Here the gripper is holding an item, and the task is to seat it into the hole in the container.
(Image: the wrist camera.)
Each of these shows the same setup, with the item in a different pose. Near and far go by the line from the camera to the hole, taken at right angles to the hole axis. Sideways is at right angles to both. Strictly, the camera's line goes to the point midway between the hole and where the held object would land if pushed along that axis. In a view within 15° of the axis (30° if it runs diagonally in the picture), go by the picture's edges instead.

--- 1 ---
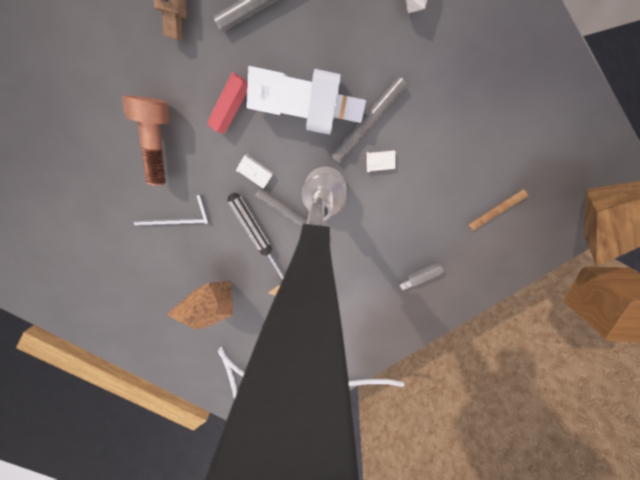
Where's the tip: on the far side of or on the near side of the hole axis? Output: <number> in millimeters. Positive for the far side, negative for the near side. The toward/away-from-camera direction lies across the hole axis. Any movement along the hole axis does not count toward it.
-5.4
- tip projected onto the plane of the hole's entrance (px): (317, 203)

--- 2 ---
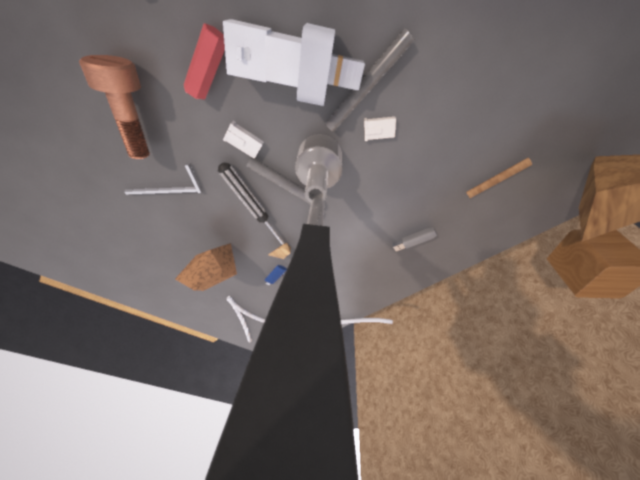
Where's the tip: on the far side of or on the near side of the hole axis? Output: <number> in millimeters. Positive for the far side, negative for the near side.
5.1
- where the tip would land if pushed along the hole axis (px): (318, 200)

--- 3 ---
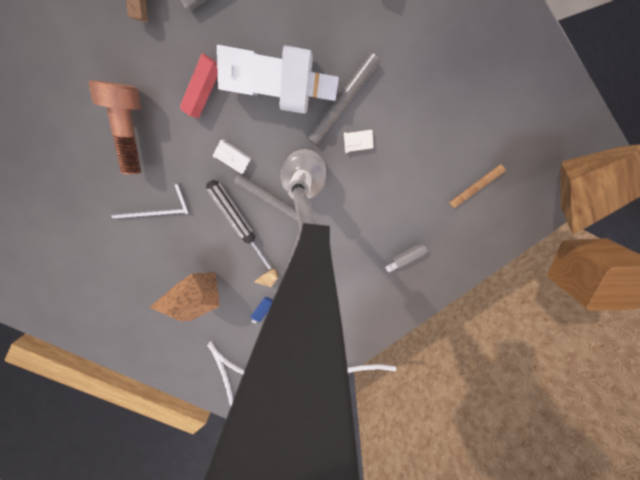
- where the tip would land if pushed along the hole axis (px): (300, 190)

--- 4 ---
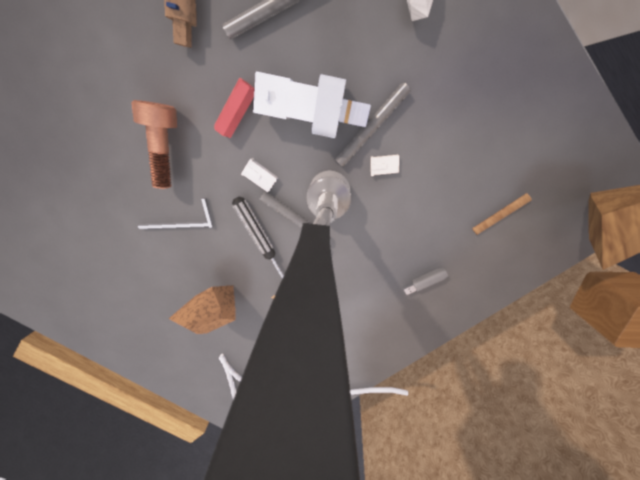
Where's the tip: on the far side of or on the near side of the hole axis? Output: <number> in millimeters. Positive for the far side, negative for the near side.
0.1
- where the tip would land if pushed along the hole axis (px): (326, 213)

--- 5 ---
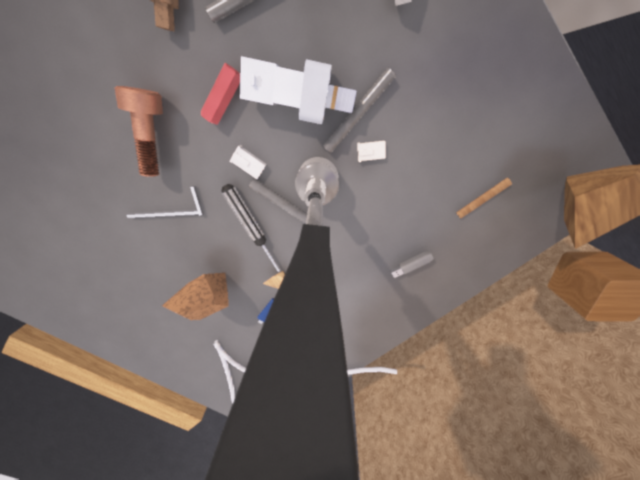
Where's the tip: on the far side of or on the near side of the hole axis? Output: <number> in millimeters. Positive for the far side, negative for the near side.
0.4
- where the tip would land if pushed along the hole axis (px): (316, 199)
